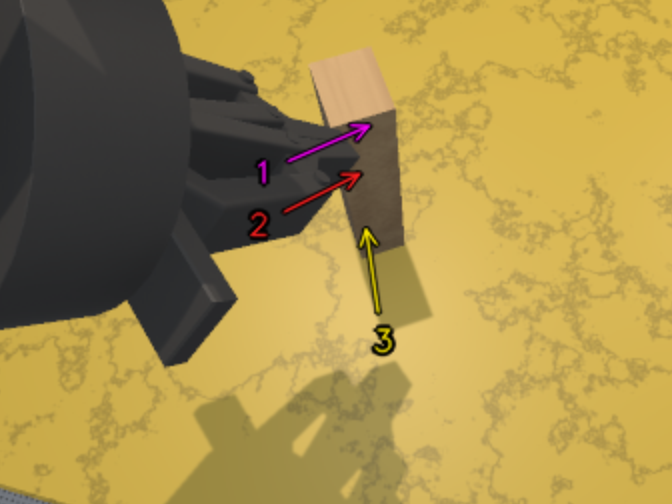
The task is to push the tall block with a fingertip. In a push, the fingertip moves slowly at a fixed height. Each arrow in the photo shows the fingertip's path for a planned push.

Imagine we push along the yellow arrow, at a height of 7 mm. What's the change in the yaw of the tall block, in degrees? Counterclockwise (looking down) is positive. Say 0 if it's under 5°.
-42
